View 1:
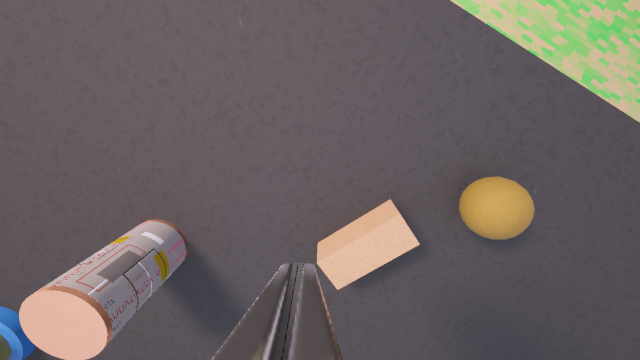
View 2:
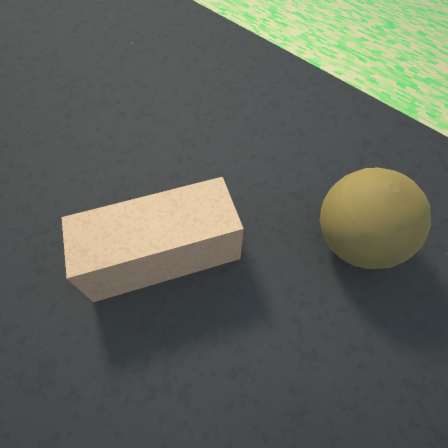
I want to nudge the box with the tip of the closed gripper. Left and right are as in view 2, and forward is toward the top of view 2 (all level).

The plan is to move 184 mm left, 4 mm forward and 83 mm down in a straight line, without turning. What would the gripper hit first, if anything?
Nothing
